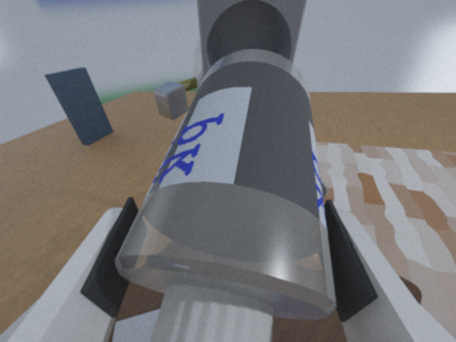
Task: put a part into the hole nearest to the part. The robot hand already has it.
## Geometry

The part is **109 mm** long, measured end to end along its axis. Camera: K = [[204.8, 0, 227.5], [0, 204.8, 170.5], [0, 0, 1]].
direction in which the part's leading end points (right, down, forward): [0.17, -0.77, 0.61]
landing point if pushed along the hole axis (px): [243, 62]
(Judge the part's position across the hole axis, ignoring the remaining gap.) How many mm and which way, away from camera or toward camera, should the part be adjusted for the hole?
4.4 mm toward the camera.
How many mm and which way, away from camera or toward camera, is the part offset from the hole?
4.4 mm away from the camera.
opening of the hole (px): [248, 54]
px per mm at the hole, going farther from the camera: 1.4
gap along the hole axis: 67.1 mm
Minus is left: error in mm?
-5.5 mm
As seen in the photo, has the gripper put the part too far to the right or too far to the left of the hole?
It has put it too far to the left.
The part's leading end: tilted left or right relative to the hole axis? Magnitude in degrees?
12° right
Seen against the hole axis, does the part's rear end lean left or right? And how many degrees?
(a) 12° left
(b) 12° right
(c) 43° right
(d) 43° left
a
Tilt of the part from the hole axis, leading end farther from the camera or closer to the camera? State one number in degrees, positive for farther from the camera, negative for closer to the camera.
-1
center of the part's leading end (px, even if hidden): [252, 105]
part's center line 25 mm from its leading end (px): [247, 133]
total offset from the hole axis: 7.0 mm
